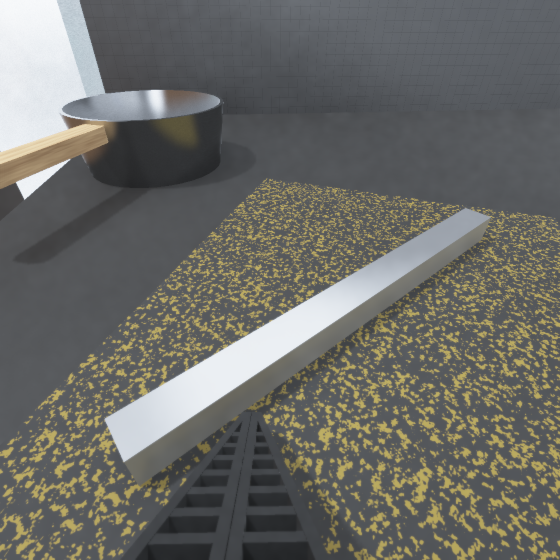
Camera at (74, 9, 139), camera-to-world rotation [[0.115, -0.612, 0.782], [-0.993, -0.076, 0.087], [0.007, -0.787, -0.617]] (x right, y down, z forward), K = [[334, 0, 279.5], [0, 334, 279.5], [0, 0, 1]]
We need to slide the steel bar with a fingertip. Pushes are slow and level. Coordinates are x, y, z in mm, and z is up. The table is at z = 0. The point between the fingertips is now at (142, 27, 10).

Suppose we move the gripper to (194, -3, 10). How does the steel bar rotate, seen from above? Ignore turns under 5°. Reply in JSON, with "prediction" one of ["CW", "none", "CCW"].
{"prediction": "none"}
